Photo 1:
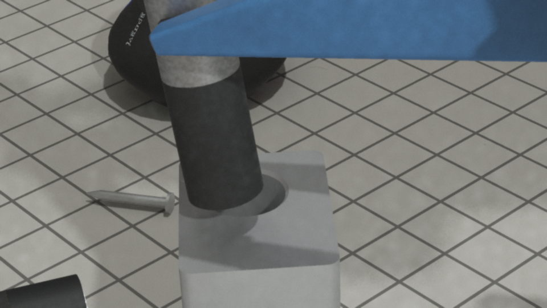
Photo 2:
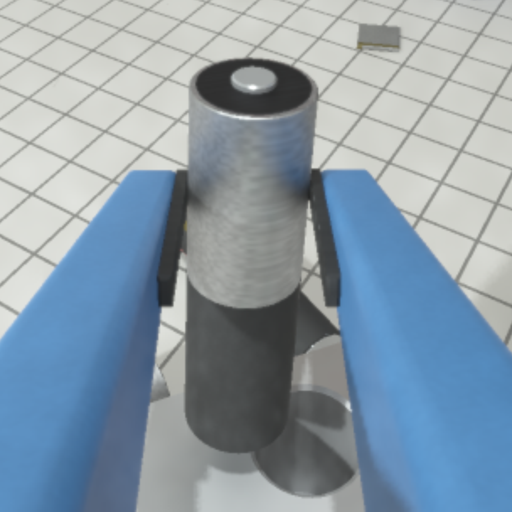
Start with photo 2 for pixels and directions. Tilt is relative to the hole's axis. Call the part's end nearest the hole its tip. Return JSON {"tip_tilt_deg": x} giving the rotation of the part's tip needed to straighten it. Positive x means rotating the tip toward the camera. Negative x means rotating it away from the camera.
{"tip_tilt_deg": -8.7}
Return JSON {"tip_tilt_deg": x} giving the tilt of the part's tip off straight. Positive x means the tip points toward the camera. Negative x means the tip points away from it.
{"tip_tilt_deg": 8.7}
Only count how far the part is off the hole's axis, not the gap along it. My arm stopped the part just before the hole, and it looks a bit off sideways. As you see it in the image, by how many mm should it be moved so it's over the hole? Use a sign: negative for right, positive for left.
-12.8 mm
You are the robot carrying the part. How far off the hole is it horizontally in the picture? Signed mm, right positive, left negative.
-12.8 mm
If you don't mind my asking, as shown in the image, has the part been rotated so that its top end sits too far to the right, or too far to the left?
Its top end sits 2.4° too far to the right.
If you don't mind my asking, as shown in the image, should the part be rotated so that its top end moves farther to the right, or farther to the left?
Its top end should move 2.4° farther to the left.
